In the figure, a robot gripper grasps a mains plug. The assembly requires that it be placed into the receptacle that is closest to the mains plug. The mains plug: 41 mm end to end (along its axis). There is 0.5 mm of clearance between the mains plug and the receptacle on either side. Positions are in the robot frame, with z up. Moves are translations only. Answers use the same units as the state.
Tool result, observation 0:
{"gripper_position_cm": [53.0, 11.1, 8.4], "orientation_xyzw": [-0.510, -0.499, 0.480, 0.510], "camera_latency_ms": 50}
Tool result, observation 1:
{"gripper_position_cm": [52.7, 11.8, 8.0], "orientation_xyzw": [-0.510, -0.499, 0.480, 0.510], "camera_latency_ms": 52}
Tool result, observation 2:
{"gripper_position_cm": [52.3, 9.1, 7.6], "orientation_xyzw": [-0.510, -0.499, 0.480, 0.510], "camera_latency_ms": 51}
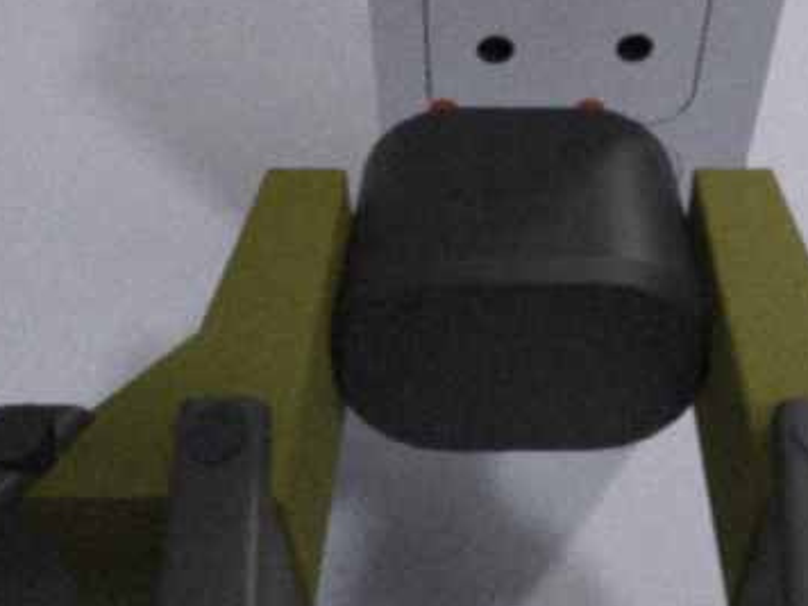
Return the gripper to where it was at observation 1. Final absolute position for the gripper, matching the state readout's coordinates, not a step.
[52.7, 11.8, 8.0]
